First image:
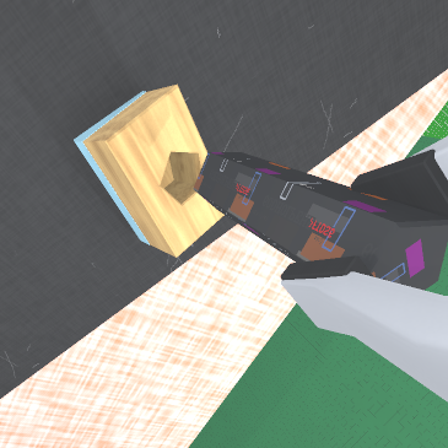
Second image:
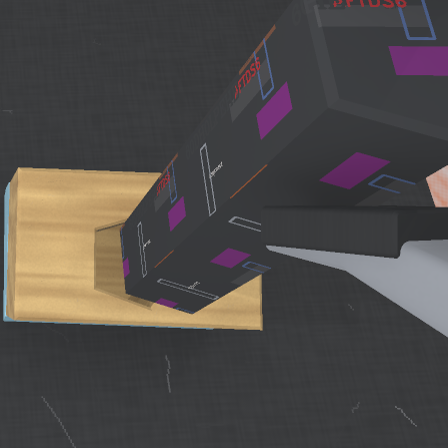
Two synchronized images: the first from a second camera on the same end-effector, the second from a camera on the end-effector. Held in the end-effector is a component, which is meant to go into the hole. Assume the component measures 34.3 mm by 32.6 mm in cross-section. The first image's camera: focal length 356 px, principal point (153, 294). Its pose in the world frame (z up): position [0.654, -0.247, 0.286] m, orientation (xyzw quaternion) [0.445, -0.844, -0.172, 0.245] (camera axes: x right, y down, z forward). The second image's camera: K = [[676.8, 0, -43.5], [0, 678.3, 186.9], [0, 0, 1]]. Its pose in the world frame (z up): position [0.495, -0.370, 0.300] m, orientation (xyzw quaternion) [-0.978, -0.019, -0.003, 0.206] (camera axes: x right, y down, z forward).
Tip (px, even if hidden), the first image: (220, 178)

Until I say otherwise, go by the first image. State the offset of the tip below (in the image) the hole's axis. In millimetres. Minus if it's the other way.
-1

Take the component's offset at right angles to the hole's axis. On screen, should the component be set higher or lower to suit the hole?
lower

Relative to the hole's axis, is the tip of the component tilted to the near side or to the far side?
Far side

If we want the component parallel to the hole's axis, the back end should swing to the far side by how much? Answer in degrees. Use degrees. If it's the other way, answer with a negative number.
+10
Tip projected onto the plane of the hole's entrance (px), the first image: (186, 174)
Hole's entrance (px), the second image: (136, 260)
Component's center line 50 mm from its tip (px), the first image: (268, 201)
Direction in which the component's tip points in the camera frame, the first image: [-0.29, -0.49, 0.82]
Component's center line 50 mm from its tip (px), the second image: (226, 208)
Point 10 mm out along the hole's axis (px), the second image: (143, 259)

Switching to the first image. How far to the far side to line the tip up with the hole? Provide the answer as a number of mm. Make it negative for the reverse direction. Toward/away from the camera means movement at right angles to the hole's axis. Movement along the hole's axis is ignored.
-1

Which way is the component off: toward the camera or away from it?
Away from the camera, 1 mm.
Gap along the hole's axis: 36 mm
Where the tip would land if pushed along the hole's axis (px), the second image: (136, 265)
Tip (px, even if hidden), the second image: (166, 261)
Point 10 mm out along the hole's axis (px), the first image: (192, 177)

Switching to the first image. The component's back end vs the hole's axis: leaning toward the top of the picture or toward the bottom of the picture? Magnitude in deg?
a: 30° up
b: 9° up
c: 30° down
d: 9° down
d
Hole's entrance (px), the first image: (184, 176)

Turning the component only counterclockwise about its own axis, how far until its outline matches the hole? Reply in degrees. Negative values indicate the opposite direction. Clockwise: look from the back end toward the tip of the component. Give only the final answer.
-2

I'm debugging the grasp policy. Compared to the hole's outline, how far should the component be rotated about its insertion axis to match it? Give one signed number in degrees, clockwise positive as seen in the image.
2°
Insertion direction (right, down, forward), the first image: [-0.48, -0.34, 0.81]

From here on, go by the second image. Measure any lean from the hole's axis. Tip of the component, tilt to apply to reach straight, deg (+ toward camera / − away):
-2°

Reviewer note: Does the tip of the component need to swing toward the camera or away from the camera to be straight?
The tip needs to swing 2° away from the camera.
